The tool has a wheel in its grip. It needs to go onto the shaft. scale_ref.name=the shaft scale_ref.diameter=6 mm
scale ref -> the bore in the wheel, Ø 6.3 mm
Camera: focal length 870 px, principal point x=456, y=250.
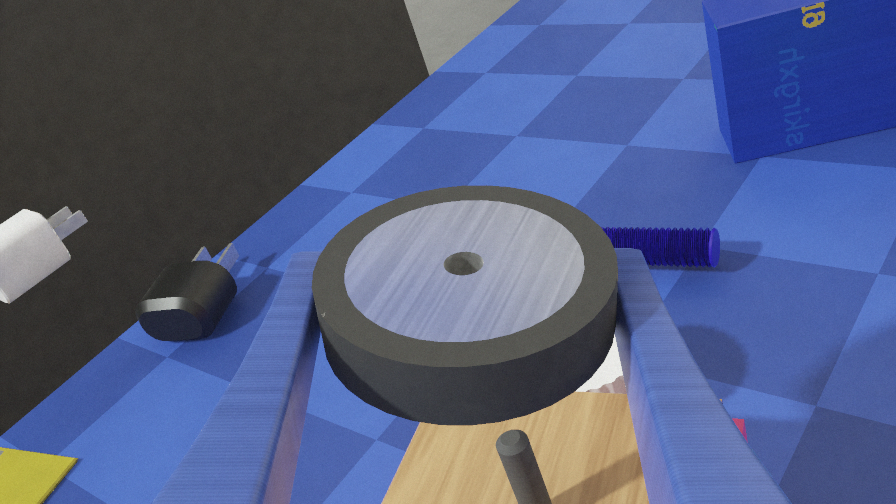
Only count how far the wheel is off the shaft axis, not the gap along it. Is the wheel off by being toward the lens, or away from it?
Away from the lens, 2 mm.
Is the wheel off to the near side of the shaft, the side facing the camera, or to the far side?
far
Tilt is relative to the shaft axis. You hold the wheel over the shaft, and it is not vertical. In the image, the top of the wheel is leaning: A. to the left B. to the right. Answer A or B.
B
